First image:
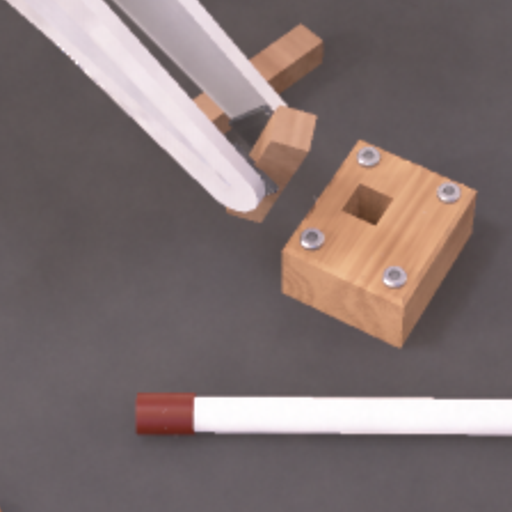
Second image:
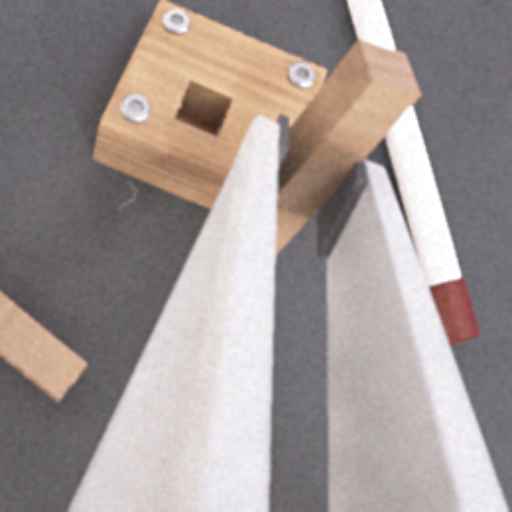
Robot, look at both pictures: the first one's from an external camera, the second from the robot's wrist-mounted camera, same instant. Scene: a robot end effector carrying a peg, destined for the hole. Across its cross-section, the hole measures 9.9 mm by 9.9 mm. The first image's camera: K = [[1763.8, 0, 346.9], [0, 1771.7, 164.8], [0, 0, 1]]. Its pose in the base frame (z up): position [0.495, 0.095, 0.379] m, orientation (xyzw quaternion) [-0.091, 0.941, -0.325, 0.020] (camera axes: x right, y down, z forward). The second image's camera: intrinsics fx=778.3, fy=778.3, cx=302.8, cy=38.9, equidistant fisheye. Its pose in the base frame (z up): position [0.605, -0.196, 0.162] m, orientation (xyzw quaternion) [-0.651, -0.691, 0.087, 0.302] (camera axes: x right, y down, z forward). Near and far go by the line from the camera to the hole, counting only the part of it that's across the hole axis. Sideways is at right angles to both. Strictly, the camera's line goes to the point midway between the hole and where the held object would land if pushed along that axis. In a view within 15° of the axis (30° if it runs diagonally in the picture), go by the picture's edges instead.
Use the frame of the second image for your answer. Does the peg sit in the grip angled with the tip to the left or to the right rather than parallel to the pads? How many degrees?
Left, 8°
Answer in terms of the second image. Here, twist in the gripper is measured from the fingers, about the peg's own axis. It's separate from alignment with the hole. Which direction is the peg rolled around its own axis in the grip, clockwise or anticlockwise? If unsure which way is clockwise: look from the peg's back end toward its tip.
Anticlockwise
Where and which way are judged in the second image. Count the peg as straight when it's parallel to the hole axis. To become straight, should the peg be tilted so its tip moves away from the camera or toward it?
It should be tilted so its tip moves away from the camera.
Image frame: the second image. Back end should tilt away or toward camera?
toward
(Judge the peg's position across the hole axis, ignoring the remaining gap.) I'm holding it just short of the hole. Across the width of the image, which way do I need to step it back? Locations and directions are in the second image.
To the left.
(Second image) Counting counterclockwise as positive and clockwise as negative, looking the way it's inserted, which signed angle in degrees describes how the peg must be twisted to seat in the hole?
-20°
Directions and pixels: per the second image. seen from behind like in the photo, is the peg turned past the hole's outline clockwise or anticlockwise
anticlockwise
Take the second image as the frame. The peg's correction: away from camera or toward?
Away from the camera.
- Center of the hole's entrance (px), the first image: x=367, y=204
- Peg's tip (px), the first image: x=247, y=201
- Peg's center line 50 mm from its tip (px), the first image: x=292, y=129
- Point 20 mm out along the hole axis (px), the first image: x=370, y=155
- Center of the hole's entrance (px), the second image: x=204, y=108
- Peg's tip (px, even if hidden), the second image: x=239, y=244
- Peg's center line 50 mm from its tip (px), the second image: x=386, y=70
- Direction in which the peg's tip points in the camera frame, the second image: [-0.50, 0.69, 0.53]
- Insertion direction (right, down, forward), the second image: [-0.30, 0.51, 0.80]
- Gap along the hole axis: 2.5 mm
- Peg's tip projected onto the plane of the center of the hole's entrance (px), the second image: x=236, y=248
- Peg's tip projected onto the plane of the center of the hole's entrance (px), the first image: x=247, y=207
